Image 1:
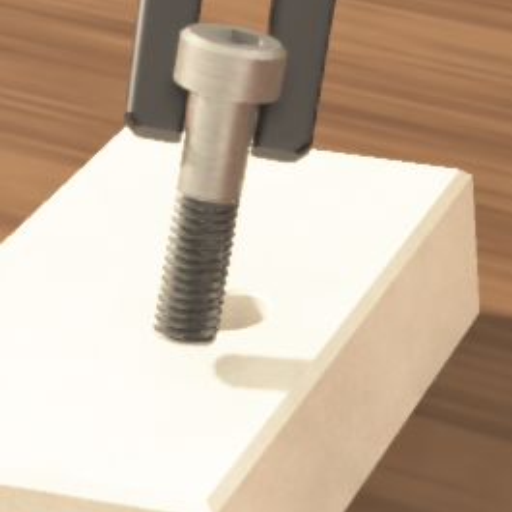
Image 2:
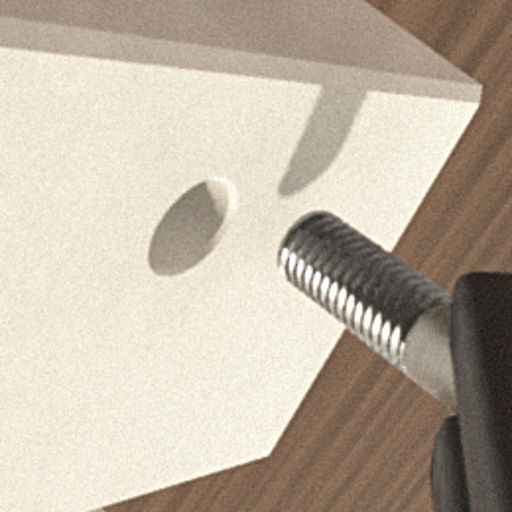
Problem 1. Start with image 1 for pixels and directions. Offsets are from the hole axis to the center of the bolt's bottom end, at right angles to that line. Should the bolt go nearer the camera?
No

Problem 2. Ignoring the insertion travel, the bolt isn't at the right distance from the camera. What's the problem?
It's too close to the camera.

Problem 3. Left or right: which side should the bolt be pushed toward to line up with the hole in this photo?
right

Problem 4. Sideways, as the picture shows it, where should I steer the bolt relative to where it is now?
Further right

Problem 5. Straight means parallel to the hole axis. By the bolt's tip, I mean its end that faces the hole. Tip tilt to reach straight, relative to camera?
10° away from the camera.

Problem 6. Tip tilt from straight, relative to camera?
10° toward the camera.

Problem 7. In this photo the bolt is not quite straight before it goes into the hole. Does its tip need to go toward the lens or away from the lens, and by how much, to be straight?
Away from the lens, 10°

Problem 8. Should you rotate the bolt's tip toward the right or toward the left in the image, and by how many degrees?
Toward the right, 15°

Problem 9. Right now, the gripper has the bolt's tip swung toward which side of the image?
Left
